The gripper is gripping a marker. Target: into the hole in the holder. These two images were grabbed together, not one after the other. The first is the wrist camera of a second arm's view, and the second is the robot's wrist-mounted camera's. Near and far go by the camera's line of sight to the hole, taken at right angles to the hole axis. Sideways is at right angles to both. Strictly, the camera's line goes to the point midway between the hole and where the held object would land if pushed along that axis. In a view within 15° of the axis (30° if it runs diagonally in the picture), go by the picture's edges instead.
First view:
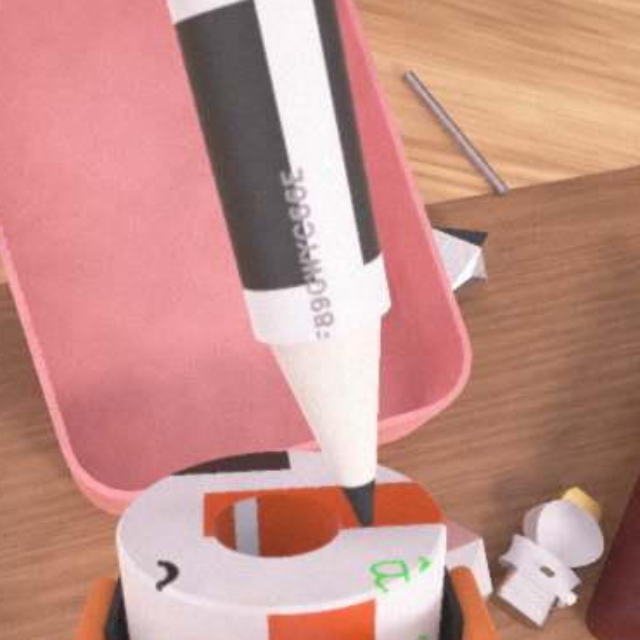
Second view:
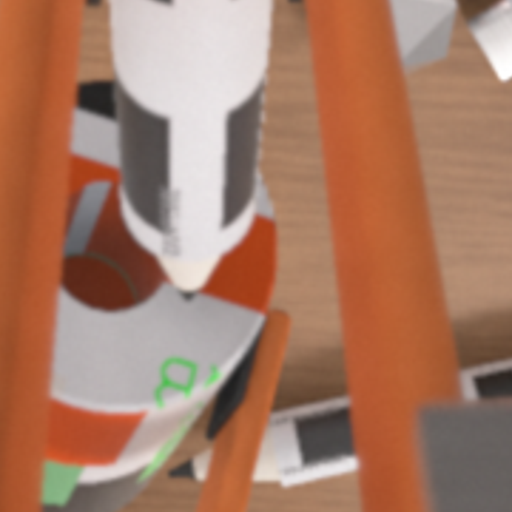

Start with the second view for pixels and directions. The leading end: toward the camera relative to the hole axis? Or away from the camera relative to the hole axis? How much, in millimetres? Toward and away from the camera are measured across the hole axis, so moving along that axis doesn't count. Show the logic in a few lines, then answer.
The second view: leading end at (188, 294), hole at (110, 245)
The first view: leading end at (367, 524), hole at (276, 524)
Let g be the gap along the axis, d the offset away from the second view's camera, and s the offset to the right in the second view
s ≈ 13.9 mm
In the second view it looks -1.6 mm out along the axis: 0.37 g + 0.93 d - 0.07 s = -1.6
In the first view it looks -0.5 mm out along the axis: 0.87 g + 0.48 d - 0.08 s = -0.5
Solving: g = 1.4 mm, d = -1.2 mm
So: toward, 1.2 mm
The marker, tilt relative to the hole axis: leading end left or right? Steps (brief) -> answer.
Leading end at (188, 294)
50 mm back along its center line: (189, 128)
If it were straight, that would be at (265, 161)
The difference has a component of 82.8 px left
At about 7.92 px/mm, that's 82.8 / 7.92 = 10.5 mm
Its tail end leans asin(10.5 / 50) = 12° that way, so its leading end points right
So: right
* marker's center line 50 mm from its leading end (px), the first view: (290, 176)
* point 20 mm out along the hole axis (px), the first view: (272, 401)
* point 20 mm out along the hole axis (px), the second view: (132, 194)
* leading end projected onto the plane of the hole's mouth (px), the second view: (186, 297)
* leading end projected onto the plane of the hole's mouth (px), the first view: (366, 531)
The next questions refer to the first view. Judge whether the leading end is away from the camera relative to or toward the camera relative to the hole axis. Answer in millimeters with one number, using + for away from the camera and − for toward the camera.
-2.5
